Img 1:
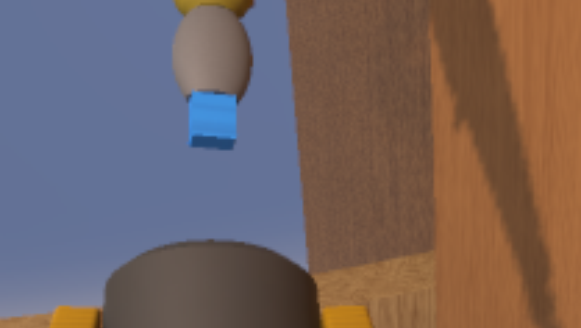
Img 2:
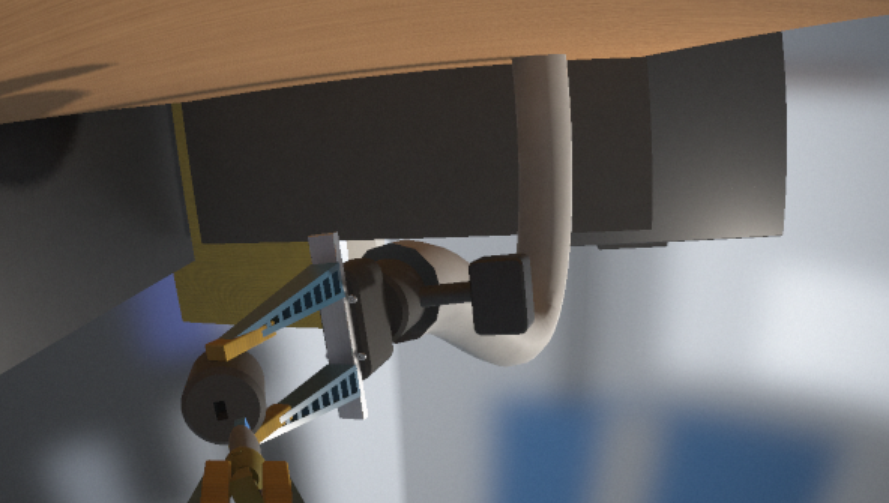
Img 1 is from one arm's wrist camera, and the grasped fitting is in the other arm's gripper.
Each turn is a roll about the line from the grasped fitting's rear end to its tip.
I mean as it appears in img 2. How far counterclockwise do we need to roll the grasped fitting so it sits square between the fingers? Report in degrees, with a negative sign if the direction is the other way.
-22
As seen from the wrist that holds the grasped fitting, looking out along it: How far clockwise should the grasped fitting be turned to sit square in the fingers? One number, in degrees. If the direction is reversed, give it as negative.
22
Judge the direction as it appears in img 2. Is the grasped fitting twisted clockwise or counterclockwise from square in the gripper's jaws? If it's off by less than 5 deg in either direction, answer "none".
counterclockwise
